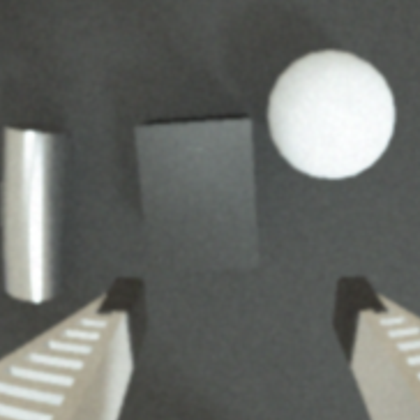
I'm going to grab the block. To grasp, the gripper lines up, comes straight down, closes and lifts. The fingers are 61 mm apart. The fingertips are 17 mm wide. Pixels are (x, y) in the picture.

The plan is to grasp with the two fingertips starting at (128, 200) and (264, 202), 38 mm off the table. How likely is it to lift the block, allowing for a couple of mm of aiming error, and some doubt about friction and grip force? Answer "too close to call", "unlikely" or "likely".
too close to call
